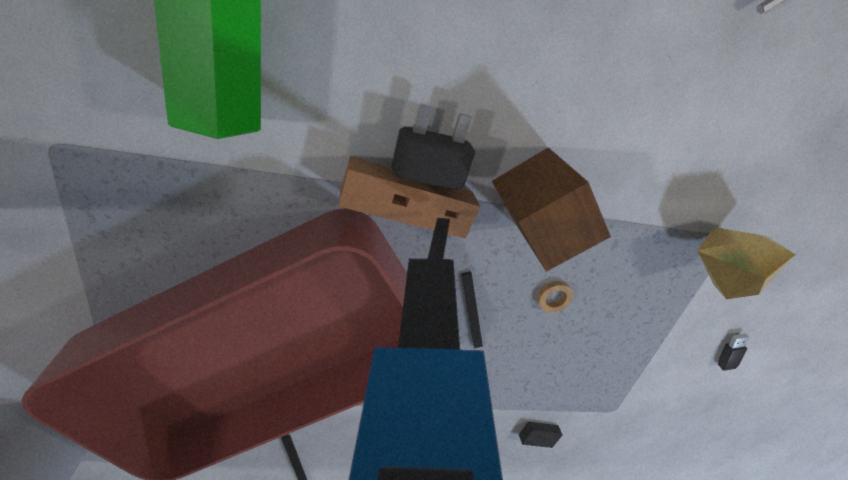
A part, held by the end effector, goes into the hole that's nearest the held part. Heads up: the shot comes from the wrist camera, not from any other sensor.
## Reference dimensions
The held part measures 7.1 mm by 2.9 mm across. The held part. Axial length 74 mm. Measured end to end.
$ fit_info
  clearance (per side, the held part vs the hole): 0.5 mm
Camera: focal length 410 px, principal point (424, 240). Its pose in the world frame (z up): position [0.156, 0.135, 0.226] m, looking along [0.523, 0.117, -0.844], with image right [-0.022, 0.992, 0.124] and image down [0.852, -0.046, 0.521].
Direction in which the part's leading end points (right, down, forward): [0.13, -0.50, 0.86]
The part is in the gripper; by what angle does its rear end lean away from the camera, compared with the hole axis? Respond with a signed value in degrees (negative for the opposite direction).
-6
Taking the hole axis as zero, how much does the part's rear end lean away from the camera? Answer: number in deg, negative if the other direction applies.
-6
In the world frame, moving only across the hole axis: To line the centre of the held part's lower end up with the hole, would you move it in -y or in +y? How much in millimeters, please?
+y, 7 mm
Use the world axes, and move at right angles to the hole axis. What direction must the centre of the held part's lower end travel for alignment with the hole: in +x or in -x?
+x
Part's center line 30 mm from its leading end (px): (437, 248)
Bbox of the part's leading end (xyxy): [436, 217, 450, 222]
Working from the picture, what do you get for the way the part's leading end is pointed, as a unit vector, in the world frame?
[0.02, 0.26, -0.97]
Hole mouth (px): (451, 214)
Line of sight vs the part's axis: 28 deg
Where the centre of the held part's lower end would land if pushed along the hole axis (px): (440, 211)
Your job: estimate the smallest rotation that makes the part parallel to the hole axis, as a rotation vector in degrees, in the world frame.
[-15, 1, 0]
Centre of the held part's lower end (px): (443, 220)
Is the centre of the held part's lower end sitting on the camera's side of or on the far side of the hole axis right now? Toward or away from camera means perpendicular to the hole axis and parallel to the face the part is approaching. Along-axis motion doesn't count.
Camera's side
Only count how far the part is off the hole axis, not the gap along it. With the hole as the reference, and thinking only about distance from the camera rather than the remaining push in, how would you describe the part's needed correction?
Further from the camera
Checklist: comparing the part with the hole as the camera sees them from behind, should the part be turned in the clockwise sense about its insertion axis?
Yes
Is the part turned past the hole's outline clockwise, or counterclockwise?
counterclockwise
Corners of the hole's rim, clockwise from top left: (446, 209), (459, 213), (457, 218), (444, 215)
